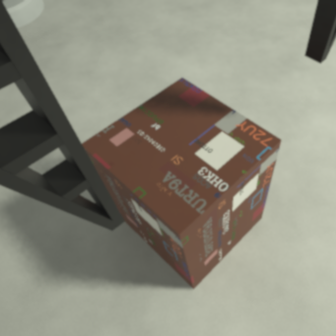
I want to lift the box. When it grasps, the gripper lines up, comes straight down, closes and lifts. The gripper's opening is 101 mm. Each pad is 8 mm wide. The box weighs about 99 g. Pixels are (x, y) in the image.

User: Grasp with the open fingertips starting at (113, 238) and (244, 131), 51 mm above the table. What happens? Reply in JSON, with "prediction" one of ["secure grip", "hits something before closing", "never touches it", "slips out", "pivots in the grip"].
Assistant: {"prediction": "secure grip"}
